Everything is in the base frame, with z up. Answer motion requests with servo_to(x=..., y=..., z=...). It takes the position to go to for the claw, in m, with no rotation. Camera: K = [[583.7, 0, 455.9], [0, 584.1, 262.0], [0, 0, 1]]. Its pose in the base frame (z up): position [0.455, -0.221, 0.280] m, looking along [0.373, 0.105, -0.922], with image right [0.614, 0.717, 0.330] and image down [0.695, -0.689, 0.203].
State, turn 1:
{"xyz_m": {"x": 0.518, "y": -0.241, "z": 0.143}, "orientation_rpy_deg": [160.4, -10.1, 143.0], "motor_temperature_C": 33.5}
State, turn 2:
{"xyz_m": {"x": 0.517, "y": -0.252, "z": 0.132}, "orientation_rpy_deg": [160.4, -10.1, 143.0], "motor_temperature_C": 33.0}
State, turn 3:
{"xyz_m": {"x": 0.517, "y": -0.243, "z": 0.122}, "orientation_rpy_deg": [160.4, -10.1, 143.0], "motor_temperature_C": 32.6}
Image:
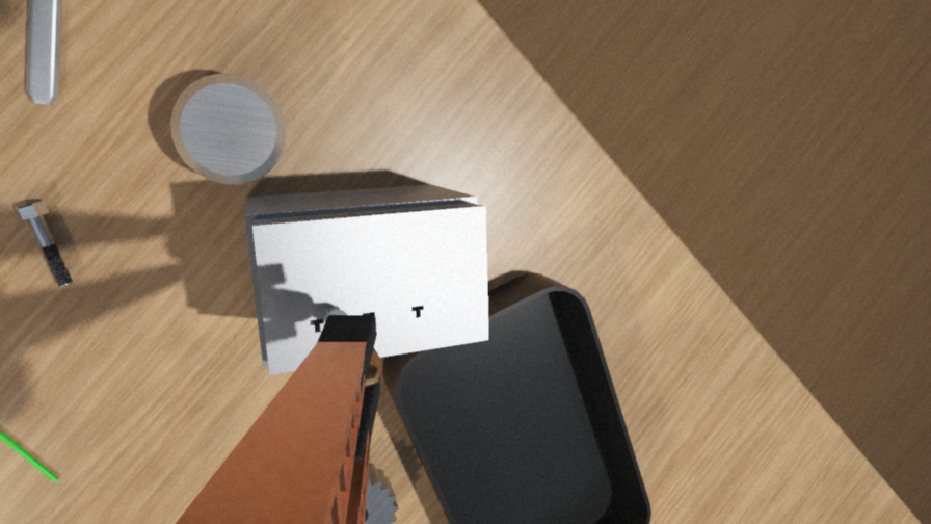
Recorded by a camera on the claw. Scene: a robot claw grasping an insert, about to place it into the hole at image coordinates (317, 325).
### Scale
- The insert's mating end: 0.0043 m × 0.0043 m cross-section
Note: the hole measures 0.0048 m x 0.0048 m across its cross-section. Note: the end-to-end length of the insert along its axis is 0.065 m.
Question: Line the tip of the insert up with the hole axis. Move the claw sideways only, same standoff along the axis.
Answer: servo_to(x=0.517, y=-0.250, z=0.122)
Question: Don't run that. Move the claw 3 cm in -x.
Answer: servo_to(x=0.487, y=-0.243, z=0.122)
